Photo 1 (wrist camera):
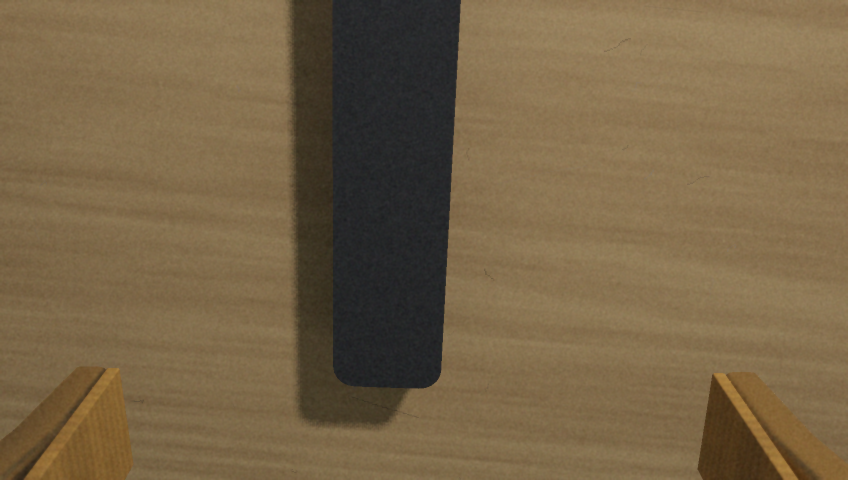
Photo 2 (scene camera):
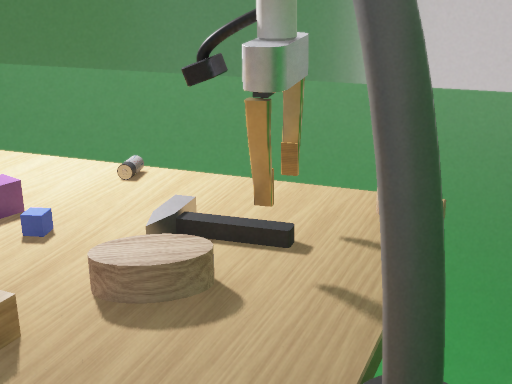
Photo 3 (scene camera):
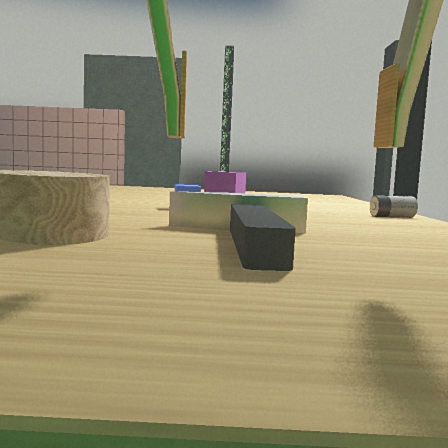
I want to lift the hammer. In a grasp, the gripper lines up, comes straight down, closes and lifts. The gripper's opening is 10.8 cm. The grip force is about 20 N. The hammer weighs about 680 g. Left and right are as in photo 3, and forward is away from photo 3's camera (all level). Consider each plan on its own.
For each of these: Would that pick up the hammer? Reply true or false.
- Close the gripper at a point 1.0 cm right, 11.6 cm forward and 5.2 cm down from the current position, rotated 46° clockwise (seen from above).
false
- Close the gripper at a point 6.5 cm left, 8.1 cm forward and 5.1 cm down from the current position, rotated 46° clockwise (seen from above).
false
